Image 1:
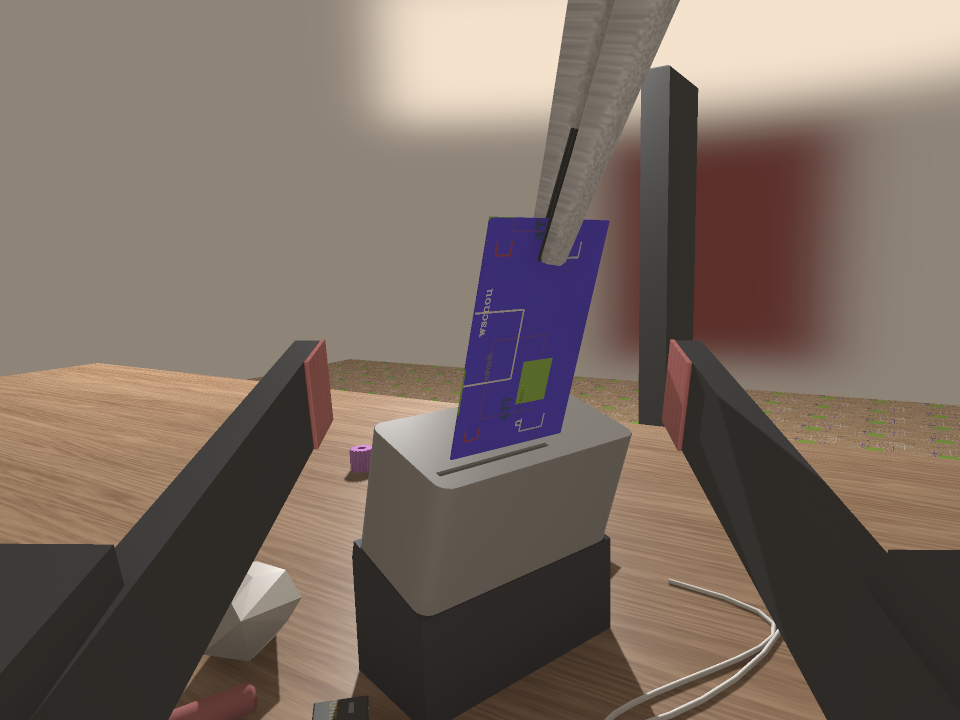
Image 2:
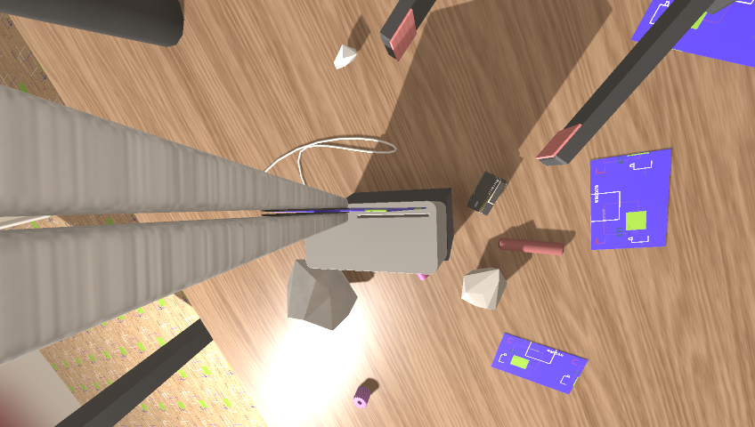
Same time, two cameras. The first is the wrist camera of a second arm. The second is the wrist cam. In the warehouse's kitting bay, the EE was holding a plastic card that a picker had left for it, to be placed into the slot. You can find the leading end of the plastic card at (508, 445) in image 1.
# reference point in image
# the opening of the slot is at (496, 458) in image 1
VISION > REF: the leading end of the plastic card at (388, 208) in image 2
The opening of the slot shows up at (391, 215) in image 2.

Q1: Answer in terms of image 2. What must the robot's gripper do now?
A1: Move the plastic card 5.7 mm down in the image and 0.8 mm farther from the camera. Then guide it straight in.
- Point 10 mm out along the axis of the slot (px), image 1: (500, 435)
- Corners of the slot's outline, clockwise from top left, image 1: (439, 472), (543, 443), (545, 445), (442, 474)
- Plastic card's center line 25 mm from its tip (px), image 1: (520, 385)
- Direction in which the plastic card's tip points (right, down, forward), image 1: [-0.16, 0.92, 0.37]
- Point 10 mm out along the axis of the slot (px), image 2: (387, 216)
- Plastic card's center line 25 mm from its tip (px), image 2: (375, 208)
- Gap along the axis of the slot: 9.0 mm
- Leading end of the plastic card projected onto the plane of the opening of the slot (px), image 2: (391, 208)
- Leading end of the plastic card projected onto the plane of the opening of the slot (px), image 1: (504, 465)
